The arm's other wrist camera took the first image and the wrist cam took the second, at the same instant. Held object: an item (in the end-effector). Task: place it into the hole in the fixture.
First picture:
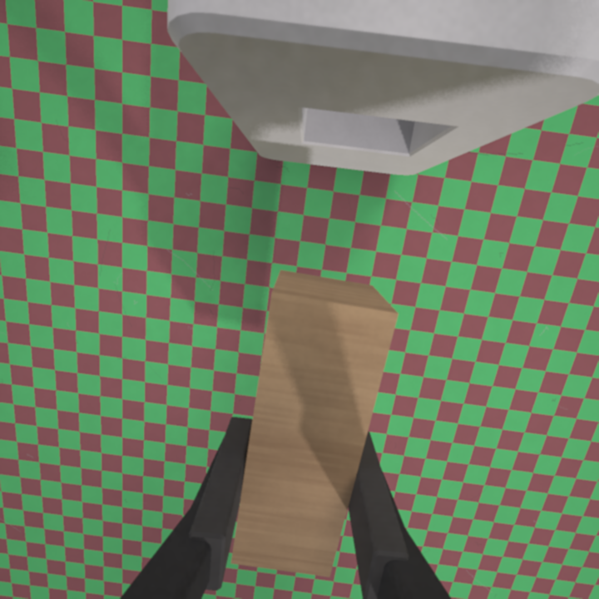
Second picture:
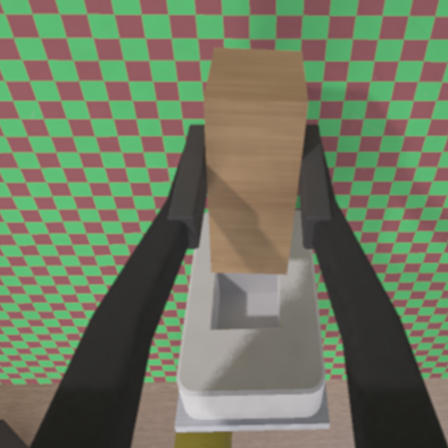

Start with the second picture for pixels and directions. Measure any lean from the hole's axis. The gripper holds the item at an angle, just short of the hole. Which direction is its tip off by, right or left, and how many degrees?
Left, 3 degrees
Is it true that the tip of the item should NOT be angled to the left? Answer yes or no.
yes
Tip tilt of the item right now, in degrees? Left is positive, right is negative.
+3°
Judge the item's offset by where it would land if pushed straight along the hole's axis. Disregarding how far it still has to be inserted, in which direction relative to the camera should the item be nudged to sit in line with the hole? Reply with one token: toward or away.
toward
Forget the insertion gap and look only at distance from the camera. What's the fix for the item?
Move it toward the camera.
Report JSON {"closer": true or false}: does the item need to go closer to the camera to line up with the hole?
{"closer": true}
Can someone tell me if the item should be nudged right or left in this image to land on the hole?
It should be nudged left.
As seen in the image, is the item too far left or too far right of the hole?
Too far right
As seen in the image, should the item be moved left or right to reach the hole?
Left
